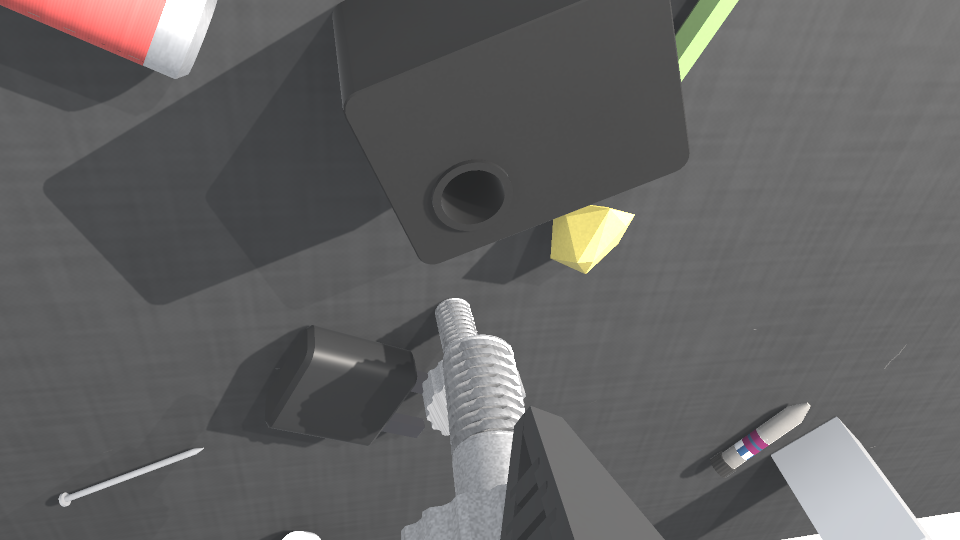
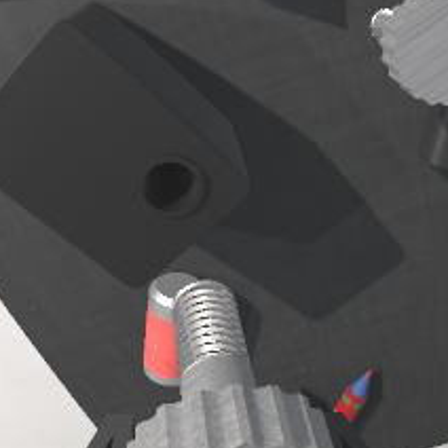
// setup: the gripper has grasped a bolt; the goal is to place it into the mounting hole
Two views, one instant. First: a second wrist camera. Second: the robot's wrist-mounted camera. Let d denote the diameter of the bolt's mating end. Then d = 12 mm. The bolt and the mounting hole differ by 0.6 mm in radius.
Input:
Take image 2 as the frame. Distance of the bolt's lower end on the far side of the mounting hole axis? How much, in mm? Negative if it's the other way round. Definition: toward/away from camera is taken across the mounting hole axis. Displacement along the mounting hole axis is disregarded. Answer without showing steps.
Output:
5

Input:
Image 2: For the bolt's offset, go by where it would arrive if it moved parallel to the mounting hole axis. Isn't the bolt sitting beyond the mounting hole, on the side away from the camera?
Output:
Yes

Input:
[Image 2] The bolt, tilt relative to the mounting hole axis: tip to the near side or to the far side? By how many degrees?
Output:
4° to the near side

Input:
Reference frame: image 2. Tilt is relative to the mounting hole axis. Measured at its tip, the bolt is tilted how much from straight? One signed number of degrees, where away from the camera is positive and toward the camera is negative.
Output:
-4°

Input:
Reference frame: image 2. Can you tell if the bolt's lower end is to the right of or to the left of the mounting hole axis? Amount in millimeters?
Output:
6 mm right

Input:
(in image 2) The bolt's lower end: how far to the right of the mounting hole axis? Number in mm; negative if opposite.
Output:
6

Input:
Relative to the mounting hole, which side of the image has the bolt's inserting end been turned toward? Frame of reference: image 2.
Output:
Left

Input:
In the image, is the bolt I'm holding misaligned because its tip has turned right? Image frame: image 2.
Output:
No
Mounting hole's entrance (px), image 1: [473, 198]
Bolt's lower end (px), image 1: [477, 357]
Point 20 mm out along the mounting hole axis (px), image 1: [494, 259]
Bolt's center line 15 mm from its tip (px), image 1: [489, 435]
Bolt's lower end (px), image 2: [203, 303]
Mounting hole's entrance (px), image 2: [169, 187]
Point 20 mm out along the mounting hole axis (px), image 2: [169, 228]
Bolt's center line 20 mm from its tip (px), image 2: [217, 387]
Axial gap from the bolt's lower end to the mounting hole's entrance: 40 mm
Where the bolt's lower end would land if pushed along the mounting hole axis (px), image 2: [196, 204]
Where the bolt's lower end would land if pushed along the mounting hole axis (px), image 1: [439, 216]
